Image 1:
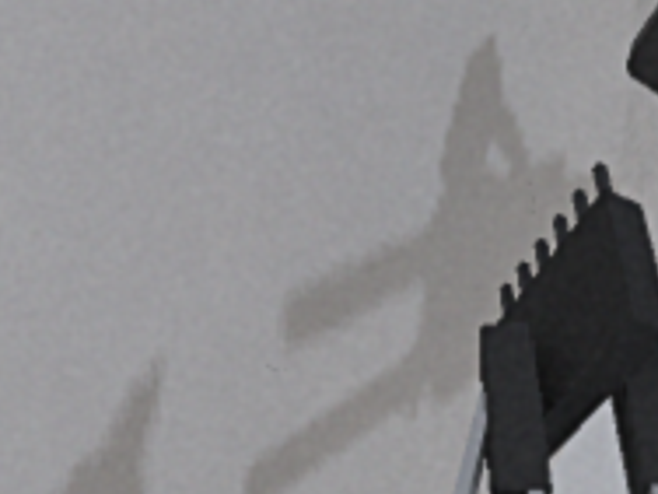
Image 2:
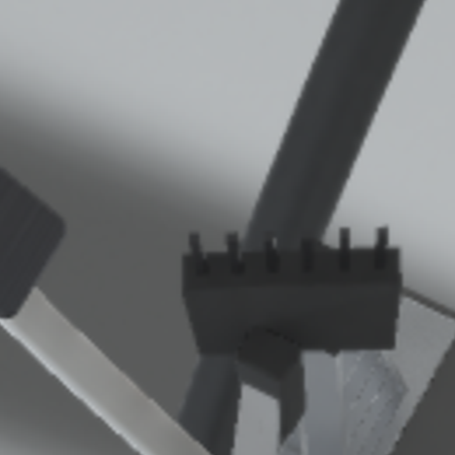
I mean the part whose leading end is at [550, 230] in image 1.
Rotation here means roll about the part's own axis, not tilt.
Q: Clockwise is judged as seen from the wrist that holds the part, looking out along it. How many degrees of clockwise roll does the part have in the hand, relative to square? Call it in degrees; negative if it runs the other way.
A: 30
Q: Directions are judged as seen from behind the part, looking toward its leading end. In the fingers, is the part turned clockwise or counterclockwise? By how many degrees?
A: Clockwise, 30 degrees
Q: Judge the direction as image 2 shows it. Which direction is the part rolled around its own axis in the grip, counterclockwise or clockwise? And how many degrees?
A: Counterclockwise, 30 degrees
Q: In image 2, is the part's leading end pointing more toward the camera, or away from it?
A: Toward
